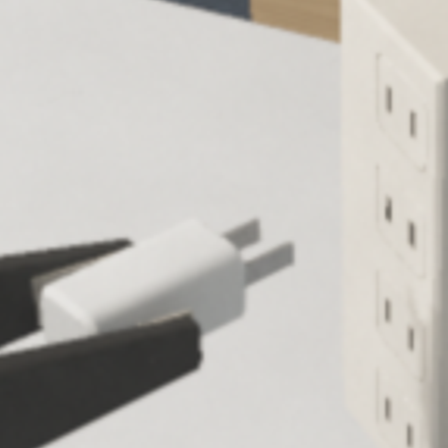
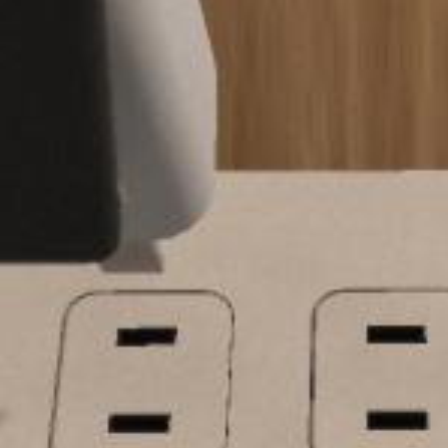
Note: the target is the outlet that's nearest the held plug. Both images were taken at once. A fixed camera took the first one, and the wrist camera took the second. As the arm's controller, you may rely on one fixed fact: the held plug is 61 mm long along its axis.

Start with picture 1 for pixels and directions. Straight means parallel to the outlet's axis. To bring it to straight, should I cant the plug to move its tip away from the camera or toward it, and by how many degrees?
Tip toward the camera, 11°
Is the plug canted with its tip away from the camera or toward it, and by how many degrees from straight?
Tip away from the camera, 11°
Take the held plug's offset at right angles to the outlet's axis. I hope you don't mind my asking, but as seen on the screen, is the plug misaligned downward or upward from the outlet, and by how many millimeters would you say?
Upward, 3.8 mm
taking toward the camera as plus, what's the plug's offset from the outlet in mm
+2.4 mm
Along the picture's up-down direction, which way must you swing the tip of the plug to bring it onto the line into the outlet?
Downward
